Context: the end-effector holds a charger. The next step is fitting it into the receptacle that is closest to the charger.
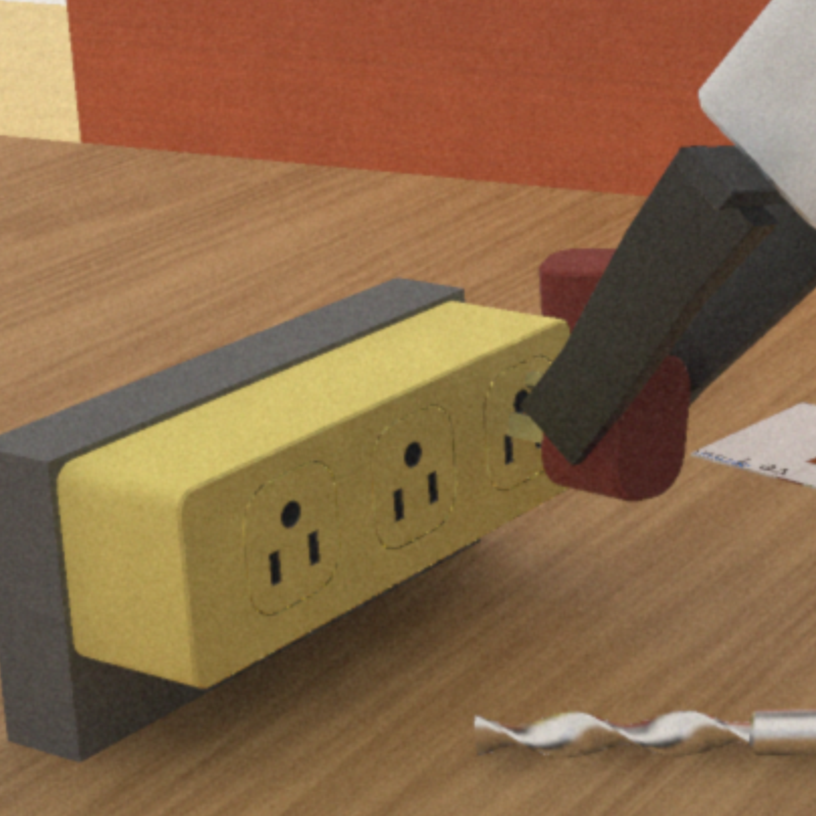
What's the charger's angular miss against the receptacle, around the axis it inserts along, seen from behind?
12 degrees clockwise

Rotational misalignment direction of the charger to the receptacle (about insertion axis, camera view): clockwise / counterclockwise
clockwise

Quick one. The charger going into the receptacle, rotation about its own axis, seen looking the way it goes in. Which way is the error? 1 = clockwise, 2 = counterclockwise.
1

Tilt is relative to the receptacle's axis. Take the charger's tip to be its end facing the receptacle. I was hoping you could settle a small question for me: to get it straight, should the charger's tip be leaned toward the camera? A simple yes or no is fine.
Yes

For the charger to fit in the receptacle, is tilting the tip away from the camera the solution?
No

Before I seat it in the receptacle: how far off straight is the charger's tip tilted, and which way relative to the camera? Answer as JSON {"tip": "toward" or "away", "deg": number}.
{"tip": "away", "deg": 3}

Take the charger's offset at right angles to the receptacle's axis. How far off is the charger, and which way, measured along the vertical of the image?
6 mm toward the top

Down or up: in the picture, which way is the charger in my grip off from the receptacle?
up
